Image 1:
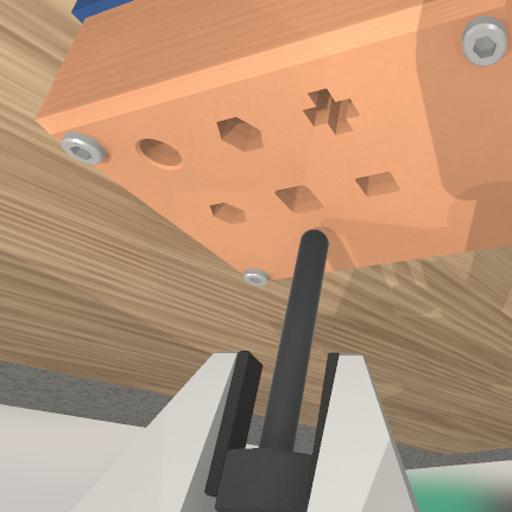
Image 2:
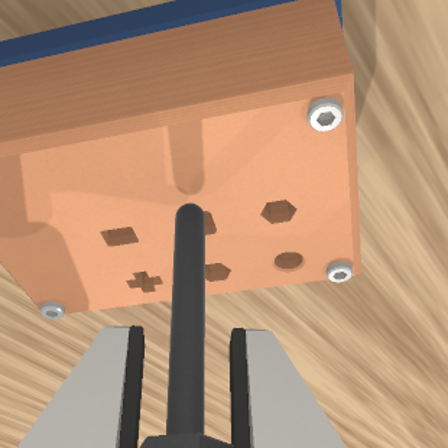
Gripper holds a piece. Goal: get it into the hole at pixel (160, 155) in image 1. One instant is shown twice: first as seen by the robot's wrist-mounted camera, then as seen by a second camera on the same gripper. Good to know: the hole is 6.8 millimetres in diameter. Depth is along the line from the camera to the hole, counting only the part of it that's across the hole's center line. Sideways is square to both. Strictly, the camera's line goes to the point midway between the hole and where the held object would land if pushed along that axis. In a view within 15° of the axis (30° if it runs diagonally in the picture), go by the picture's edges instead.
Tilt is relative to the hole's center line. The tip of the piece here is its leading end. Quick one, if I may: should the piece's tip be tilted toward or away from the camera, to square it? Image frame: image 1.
Toward
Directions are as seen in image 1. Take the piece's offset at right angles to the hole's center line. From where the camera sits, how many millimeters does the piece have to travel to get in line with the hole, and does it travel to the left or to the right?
30.7 mm, to the left
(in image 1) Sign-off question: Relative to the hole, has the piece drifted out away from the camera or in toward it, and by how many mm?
Out away from the camera, 5.6 mm
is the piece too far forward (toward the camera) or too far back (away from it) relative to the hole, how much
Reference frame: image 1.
too far back, 5.6 mm
